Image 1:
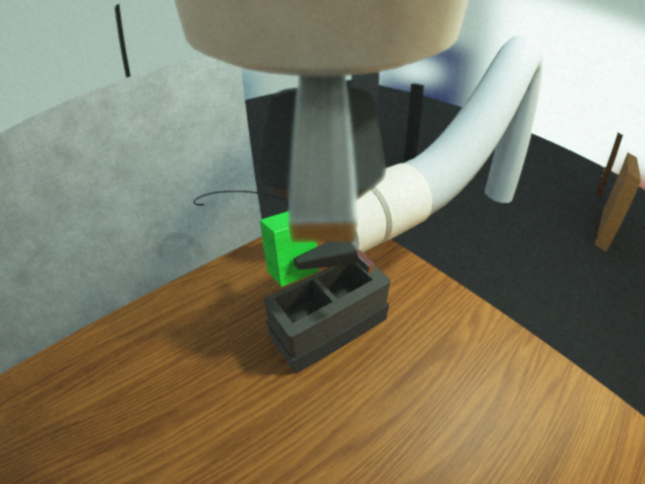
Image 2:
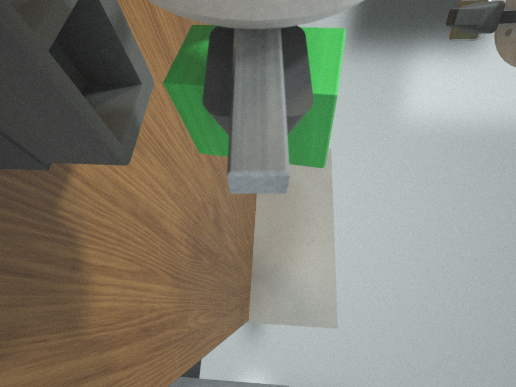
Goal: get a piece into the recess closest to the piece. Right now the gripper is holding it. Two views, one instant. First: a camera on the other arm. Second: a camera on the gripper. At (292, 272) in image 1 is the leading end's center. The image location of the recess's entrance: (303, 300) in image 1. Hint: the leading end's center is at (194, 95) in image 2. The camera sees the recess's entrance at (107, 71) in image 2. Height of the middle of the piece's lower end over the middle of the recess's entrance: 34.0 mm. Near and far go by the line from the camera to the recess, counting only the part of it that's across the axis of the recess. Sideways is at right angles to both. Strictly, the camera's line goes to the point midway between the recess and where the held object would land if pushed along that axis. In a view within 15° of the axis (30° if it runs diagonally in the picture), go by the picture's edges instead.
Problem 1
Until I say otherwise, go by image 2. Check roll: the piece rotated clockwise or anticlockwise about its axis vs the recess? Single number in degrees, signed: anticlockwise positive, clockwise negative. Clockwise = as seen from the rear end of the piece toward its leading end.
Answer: 0
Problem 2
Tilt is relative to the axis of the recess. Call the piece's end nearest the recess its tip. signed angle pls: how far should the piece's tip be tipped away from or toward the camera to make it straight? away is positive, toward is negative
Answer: -10°
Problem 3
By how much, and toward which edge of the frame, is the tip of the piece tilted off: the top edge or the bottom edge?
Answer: 3° toward the top edge
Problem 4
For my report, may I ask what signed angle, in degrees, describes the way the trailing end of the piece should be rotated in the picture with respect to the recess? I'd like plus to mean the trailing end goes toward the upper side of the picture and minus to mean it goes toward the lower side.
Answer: +3°
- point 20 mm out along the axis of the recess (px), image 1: (301, 285)
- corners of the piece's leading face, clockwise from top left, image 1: (268, 272), (302, 259), (317, 272), (281, 286)
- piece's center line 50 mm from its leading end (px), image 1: (287, 220)
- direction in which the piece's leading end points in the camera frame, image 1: [0.04, 0.87, 0.49]
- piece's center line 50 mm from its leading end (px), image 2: (330, 105)
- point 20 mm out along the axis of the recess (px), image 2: (158, 72)
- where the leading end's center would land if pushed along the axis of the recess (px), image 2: (107, 93)
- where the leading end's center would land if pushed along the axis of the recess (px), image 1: (295, 297)
